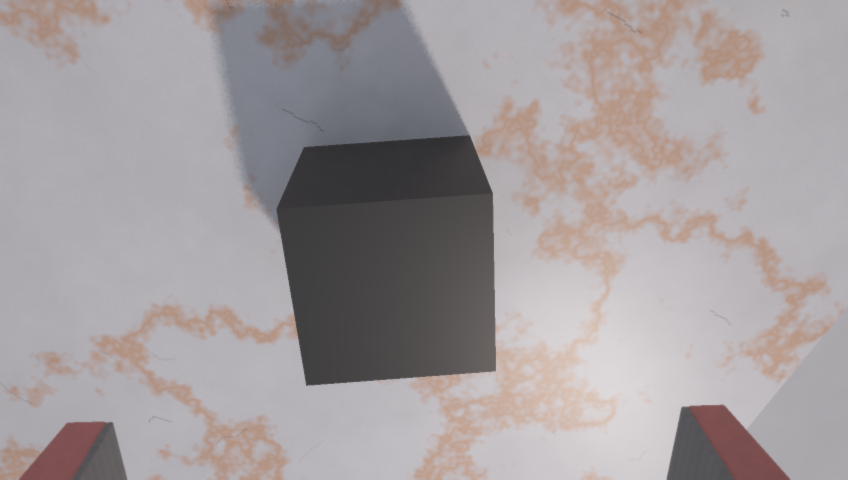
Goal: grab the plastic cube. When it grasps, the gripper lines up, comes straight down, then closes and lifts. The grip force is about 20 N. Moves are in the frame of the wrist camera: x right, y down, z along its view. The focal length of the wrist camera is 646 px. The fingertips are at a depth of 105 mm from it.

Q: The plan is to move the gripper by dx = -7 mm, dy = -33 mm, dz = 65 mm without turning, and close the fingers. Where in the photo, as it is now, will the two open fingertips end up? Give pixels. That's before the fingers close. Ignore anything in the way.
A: (213, 251) and (552, 245)

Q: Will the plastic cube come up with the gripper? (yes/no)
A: no

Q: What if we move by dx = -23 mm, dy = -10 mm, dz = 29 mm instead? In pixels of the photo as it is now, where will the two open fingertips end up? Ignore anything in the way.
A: (80, 369) and (510, 358)

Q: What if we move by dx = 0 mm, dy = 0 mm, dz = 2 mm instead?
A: (129, 462) and (668, 446)

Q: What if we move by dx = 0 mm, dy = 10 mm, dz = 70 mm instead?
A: (245, 410) and (573, 401)

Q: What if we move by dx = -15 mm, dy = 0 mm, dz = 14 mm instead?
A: (77, 438) and (560, 424)

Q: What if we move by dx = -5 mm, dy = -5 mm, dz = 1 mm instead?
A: (94, 433) and (638, 418)

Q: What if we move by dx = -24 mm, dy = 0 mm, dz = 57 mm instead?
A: (134, 385) and (491, 376)

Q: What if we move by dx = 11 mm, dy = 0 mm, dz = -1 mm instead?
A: (192, 468) and (744, 452)
